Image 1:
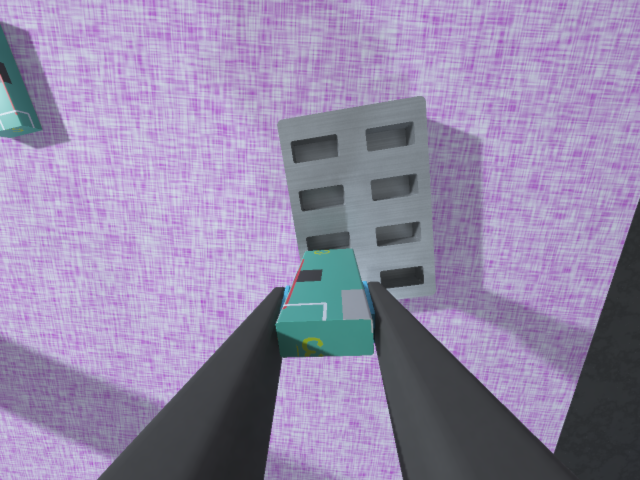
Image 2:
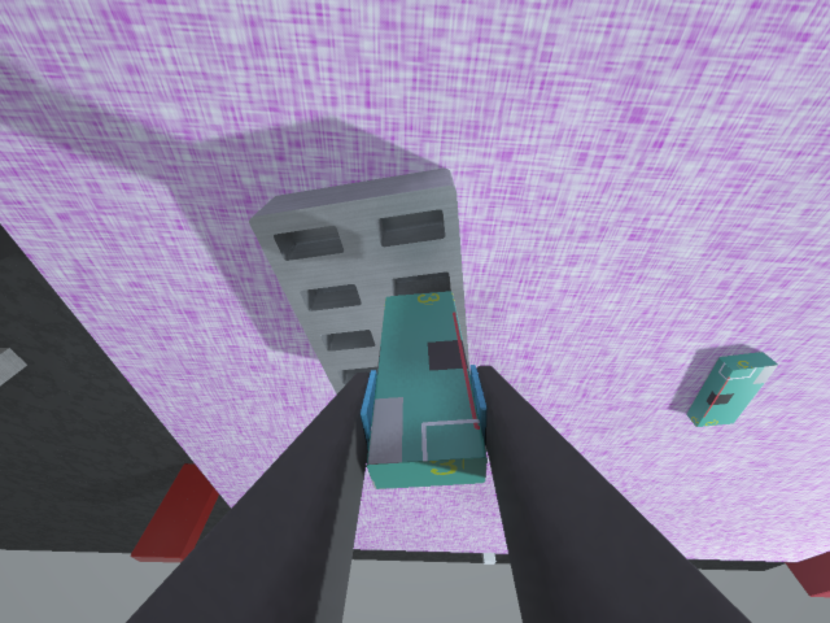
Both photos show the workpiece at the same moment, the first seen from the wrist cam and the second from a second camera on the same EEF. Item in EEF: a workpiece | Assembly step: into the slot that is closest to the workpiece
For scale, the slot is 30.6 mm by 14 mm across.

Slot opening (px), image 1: (328, 243)
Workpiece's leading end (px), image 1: (329, 259)
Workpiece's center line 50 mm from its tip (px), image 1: (327, 299)
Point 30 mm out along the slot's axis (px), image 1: (328, 255)
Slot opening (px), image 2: (420, 286)
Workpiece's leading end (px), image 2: (419, 305)
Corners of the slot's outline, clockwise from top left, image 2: (389, 279), (449, 271), (451, 294), (394, 301)
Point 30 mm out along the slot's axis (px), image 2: (421, 324)
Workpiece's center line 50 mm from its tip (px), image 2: (424, 395)
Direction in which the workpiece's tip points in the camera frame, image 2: [-0.01, -0.59, 0.81]
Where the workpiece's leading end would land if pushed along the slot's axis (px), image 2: (419, 278)
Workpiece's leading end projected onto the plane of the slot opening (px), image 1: (329, 250)

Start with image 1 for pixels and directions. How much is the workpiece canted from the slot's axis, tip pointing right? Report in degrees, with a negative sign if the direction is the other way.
1

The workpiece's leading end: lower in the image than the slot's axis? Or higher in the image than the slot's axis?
Lower

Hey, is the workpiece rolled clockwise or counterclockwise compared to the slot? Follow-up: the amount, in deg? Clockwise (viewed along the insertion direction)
Clockwise, 4°

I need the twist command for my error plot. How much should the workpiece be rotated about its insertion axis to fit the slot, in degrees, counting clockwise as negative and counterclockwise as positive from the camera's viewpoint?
4°

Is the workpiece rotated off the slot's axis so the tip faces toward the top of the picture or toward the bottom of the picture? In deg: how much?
Up, 2°

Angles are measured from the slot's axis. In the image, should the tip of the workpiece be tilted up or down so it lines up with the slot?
down

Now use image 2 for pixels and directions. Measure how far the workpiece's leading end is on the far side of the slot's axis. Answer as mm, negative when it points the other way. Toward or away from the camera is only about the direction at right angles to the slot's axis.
-5

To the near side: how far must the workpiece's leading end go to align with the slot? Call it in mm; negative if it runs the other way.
-5
